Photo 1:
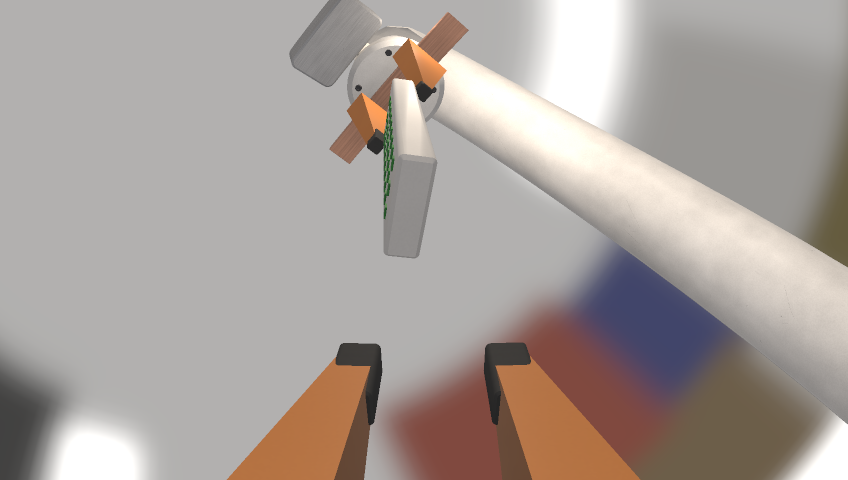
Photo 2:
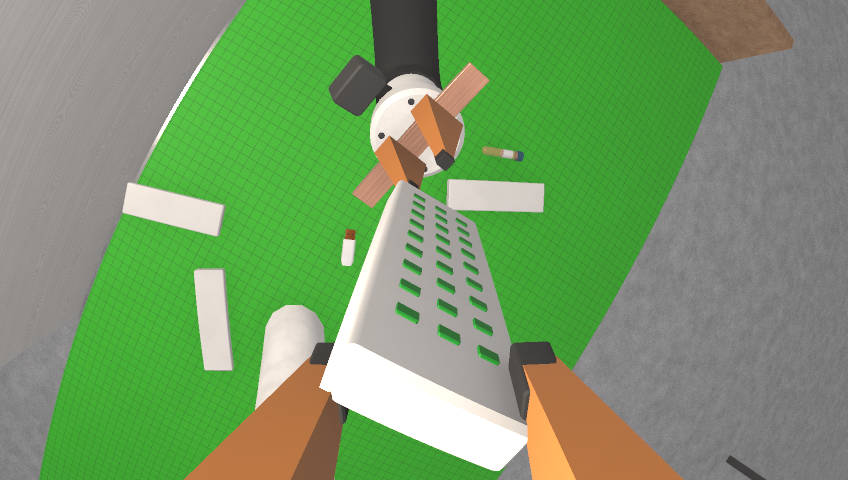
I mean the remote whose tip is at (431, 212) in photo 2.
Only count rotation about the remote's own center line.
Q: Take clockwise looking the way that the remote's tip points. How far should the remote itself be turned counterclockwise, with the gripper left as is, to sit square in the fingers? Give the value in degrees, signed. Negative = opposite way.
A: 32
